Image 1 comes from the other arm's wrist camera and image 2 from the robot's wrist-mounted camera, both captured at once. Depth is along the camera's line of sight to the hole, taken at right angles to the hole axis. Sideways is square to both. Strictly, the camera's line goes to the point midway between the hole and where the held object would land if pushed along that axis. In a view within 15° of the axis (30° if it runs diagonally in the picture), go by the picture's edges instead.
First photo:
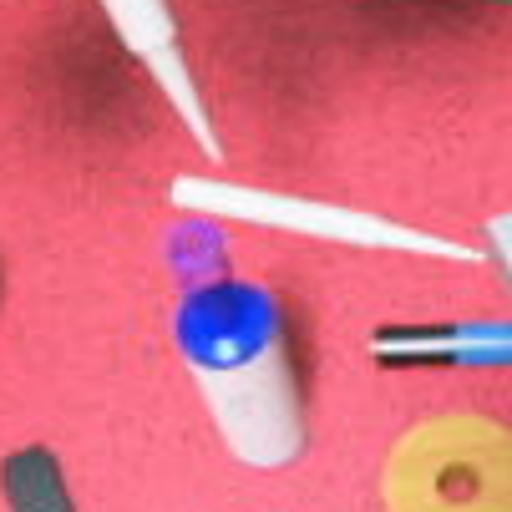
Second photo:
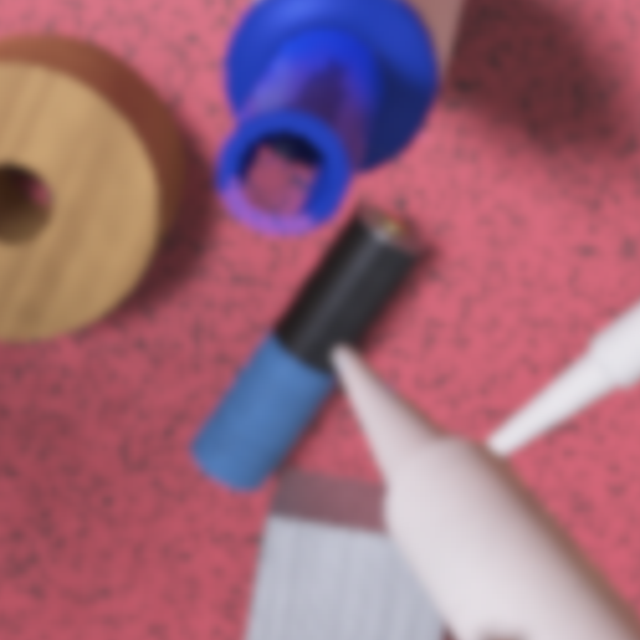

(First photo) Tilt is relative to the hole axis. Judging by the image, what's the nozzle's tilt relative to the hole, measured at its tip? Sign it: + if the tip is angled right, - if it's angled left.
7.6°

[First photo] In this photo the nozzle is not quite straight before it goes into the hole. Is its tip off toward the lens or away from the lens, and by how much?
Toward the lens, 17.9°

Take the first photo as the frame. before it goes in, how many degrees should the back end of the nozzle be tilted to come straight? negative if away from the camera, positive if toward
+17.9°

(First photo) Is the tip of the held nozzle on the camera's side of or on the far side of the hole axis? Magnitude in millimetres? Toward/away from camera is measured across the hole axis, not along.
Far side, 10 mm

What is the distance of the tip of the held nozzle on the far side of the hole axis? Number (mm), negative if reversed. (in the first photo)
10
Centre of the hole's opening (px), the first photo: (191, 242)
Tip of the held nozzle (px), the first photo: (218, 160)
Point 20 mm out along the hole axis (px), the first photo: (174, 197)
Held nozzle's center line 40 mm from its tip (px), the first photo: (146, 25)
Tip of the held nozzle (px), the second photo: (342, 354)
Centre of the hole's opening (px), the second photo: (283, 174)
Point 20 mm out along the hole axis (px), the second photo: (252, 237)
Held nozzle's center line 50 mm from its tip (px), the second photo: (502, 569)
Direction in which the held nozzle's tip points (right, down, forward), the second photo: [-0.40, -0.17, 0.90]
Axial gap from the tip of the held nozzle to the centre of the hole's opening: 13 mm
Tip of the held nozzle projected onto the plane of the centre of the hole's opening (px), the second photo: (356, 306)
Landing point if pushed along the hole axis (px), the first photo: (227, 190)
